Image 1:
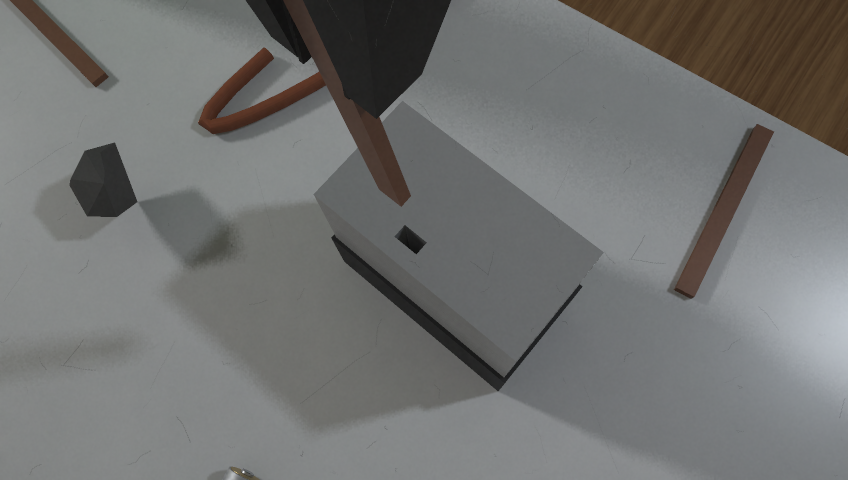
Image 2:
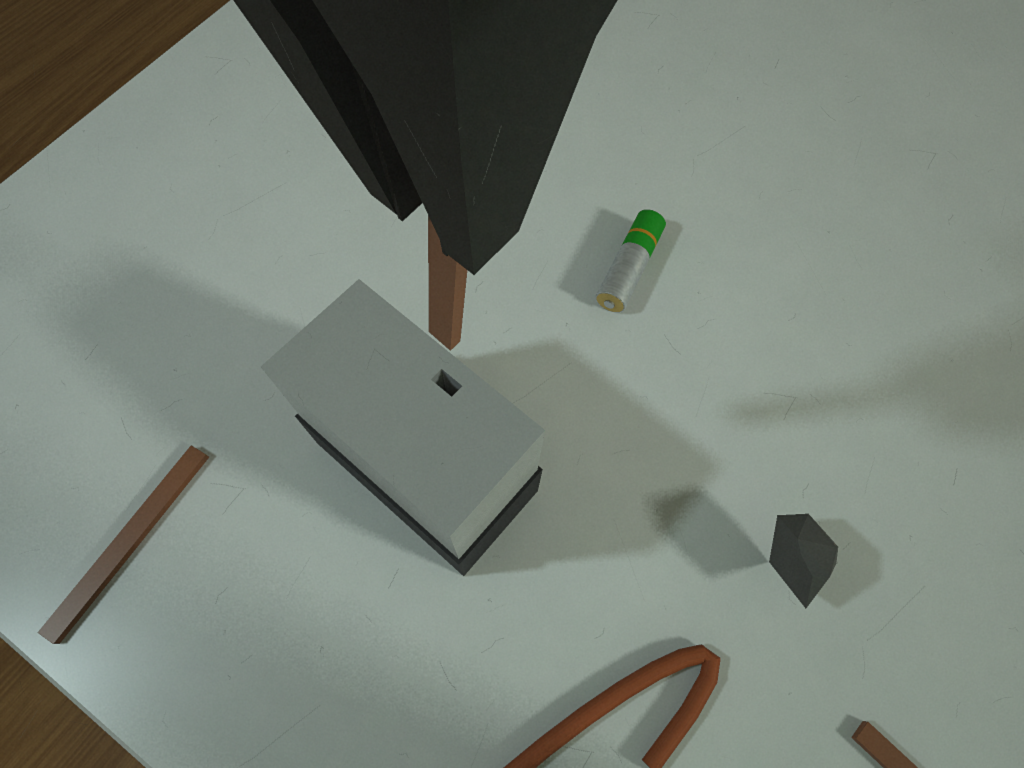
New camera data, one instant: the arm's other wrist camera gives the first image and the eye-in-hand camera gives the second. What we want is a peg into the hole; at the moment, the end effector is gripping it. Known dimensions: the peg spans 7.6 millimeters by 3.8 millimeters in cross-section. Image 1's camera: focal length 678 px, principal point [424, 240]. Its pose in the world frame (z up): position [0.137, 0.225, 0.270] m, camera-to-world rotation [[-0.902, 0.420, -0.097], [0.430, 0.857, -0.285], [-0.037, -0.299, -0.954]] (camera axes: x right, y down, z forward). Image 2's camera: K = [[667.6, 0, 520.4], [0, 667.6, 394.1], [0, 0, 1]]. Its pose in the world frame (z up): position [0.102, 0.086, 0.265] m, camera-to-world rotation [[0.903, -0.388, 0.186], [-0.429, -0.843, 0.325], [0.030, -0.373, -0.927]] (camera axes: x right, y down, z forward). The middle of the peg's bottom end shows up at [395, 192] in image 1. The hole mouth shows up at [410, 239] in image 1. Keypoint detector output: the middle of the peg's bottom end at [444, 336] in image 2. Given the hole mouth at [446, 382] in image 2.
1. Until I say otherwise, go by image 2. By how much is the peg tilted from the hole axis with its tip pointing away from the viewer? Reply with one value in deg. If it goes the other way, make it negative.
2

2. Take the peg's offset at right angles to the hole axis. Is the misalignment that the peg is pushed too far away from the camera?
No

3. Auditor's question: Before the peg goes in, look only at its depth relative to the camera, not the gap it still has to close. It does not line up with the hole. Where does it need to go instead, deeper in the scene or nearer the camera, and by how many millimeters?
Deeper in the scene, 2.0 mm

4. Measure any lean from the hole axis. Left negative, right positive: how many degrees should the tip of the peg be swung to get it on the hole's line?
5°

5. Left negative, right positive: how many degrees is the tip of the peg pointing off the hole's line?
-5°
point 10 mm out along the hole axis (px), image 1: [408, 229]
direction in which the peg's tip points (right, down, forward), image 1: [0.13, 0.32, 0.94]
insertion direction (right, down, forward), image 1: [0.04, 0.30, 0.95]
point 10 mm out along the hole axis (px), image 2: [444, 369]
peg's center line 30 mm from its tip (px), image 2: [447, 276]
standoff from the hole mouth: 34.2 mm
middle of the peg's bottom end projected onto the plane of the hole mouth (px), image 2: [453, 387]
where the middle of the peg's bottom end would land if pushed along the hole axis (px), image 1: [403, 234]

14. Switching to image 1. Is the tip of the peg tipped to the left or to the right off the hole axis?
right
